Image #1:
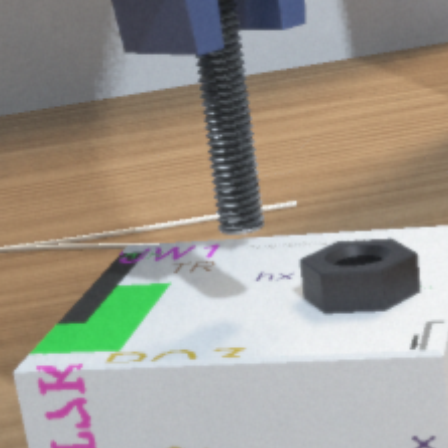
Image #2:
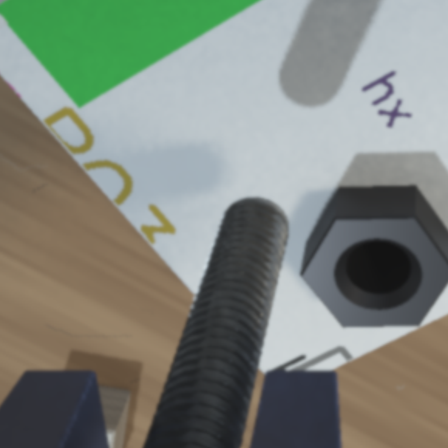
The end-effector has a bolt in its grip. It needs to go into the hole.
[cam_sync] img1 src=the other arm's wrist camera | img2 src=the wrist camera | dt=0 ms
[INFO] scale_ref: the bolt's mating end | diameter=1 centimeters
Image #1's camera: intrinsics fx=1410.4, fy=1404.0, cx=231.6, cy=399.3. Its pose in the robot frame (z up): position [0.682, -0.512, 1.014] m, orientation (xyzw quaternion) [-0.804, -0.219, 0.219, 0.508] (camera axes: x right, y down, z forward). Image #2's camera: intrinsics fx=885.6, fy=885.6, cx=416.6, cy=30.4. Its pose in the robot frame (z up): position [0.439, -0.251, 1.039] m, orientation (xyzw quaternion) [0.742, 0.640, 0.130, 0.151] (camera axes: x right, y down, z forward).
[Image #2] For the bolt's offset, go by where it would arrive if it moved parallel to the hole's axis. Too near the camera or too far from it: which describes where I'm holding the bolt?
Too near the camera.
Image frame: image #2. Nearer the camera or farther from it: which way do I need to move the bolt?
Farther from it.
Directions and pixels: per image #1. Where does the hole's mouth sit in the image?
(357, 255)
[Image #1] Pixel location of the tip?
(242, 228)
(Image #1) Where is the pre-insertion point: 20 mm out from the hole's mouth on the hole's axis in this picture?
(348, 162)
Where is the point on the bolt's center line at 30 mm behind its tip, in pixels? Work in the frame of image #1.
(223, 85)
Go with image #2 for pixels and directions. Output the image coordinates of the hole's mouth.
(378, 274)
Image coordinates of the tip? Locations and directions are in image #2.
(256, 223)
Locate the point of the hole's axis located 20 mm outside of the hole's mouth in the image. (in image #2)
(372, 367)
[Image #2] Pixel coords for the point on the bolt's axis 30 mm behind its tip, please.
(211, 381)
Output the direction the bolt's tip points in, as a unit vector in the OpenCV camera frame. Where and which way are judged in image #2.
[0.00, -0.39, 0.92]
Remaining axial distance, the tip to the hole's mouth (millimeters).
9.2 mm
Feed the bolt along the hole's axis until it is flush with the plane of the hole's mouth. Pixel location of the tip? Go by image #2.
(266, 188)
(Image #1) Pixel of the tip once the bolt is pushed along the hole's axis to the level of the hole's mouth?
(247, 270)
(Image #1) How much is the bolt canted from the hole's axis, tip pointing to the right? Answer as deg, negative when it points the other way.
0
